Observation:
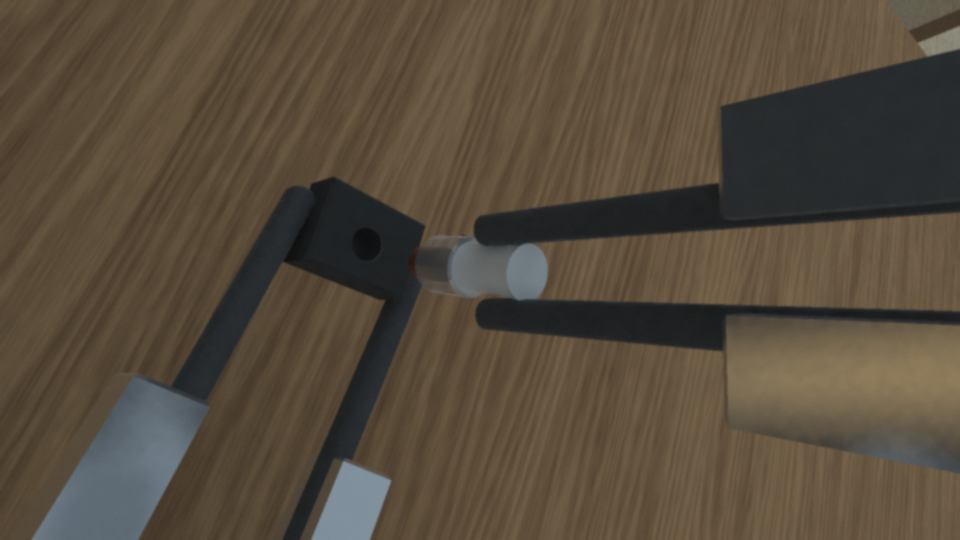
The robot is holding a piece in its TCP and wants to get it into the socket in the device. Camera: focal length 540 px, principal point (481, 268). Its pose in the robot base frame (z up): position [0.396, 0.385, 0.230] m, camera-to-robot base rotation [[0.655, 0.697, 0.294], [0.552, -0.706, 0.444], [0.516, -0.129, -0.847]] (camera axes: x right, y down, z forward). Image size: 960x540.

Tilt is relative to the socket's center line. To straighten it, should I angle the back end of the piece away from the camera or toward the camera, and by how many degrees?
Away from the camera, 2 degrees

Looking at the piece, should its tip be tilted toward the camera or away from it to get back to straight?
toward

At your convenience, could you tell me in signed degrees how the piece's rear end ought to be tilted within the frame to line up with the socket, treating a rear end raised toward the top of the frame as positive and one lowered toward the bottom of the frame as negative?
+5°

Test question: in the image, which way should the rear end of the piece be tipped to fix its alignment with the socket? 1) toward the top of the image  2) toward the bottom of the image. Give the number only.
1

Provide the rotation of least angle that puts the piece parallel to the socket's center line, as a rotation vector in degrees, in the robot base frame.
[-4, -2, 1]

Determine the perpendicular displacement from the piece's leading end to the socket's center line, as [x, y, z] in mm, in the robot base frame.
[-12.0, -4.1, 2.9]

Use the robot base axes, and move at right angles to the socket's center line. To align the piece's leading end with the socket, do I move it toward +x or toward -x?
-x

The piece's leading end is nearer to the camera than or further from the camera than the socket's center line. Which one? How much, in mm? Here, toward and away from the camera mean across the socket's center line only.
11 mm further
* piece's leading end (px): (421, 262)
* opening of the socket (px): (367, 244)
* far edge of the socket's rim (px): (381, 243)
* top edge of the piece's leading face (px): (421, 247)
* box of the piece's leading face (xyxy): [408, 247, 434, 278]
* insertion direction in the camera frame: [-0.68, 0.02, 0.73]
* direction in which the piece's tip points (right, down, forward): [-0.66, -0.06, 0.75]

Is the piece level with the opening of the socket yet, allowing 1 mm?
no
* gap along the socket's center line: 12 mm
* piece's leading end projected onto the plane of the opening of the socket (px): (399, 263)
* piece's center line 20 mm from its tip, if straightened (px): (464, 260)
